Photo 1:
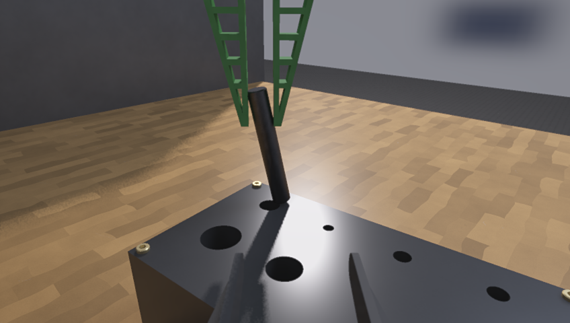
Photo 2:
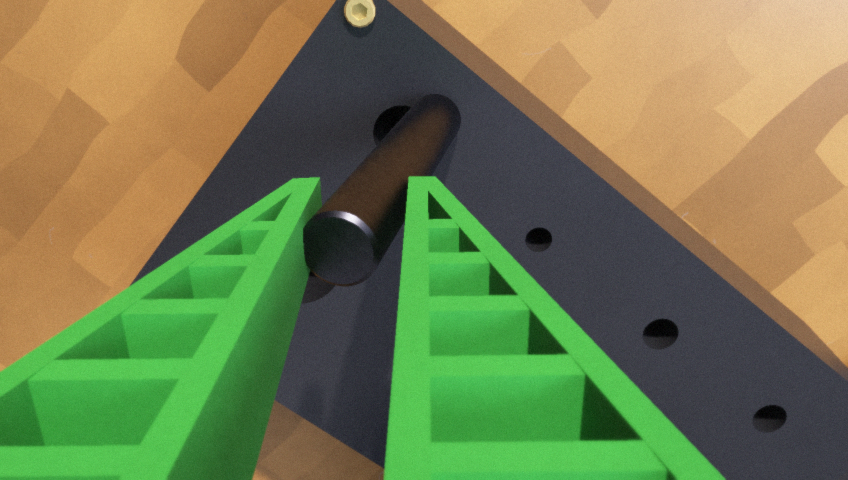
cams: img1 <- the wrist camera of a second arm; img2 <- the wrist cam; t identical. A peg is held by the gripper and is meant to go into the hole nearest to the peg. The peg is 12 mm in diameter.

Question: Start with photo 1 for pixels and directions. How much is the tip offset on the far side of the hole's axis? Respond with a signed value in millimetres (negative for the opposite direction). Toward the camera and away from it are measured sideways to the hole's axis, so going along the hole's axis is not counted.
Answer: +4.3

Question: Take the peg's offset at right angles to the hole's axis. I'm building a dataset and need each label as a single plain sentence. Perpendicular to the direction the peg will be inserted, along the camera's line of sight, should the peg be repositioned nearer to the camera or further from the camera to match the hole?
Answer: It should be repositioned nearer to the camera.

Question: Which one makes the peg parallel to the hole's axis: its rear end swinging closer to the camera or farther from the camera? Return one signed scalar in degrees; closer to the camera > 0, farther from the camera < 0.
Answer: -1
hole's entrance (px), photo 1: [269, 205]
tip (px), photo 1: [281, 199]
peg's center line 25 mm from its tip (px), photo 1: [274, 166]
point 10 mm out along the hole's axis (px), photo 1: [269, 191]
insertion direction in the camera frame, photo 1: [-0.01, 0.92, 0.39]
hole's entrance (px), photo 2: [401, 133]
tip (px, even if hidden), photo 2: [436, 118]
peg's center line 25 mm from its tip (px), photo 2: [412, 149]
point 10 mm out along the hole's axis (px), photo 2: [400, 145]
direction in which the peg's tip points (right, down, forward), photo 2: [0.20, -0.40, 0.89]
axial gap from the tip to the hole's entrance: 1.7 mm
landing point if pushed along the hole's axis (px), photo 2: [436, 116]
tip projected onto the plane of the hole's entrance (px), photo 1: [281, 201]

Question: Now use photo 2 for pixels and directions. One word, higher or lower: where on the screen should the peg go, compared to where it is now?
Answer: lower

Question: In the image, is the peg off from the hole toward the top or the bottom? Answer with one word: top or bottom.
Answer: top
